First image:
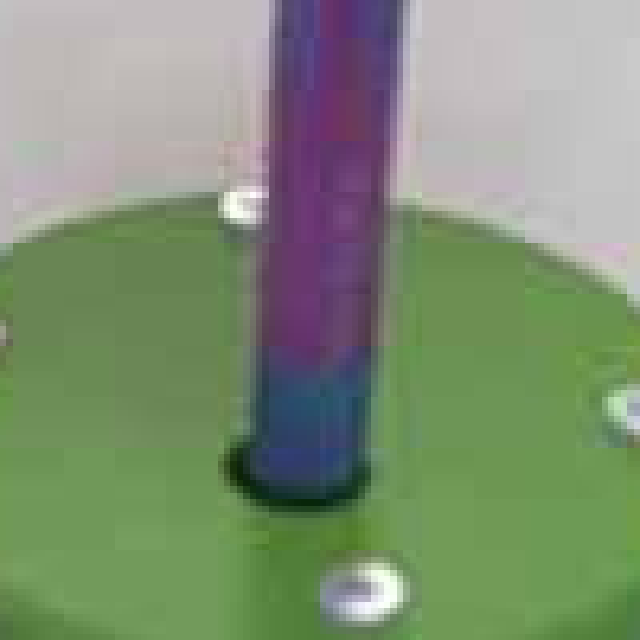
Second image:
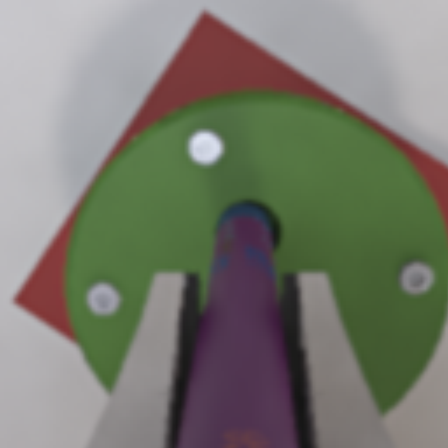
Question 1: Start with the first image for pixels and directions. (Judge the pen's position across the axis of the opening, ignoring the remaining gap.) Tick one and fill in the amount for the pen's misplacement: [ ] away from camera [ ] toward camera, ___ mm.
Toward camera, 1.0 mm
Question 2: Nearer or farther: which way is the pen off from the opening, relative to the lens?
Nearer
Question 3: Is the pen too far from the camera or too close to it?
Too close to the camera, by 1.0 mm.
